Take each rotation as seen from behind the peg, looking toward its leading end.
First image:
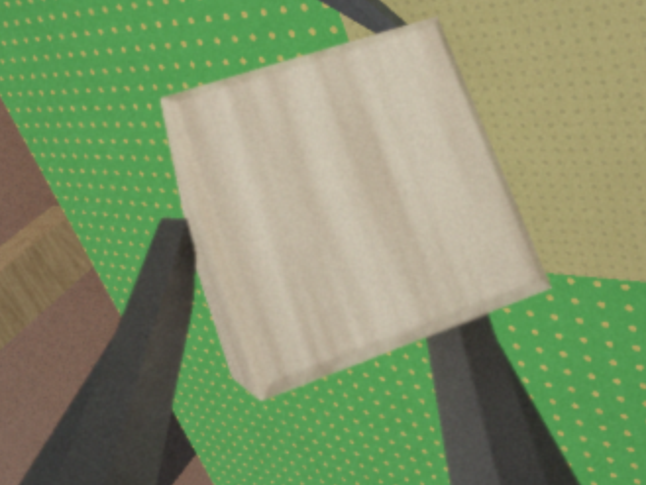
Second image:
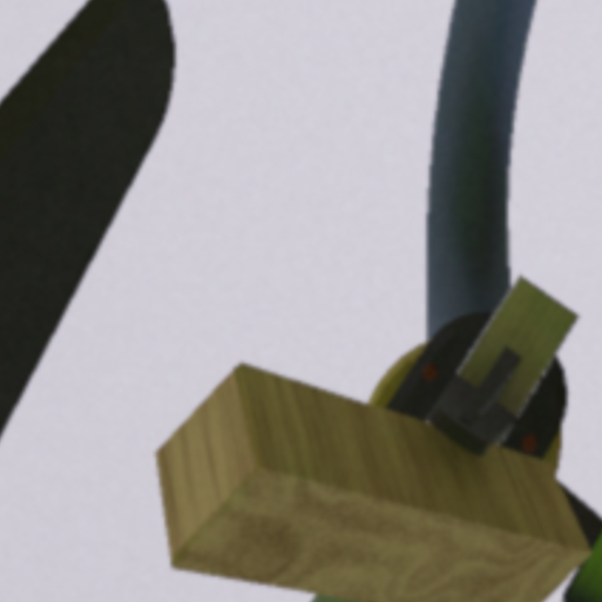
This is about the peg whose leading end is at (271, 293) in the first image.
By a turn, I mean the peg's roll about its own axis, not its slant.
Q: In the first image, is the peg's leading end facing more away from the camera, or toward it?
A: Away

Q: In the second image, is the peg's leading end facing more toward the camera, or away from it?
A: Toward

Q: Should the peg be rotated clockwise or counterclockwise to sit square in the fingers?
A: Clockwise

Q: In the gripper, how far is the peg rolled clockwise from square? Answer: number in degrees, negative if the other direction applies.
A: -21
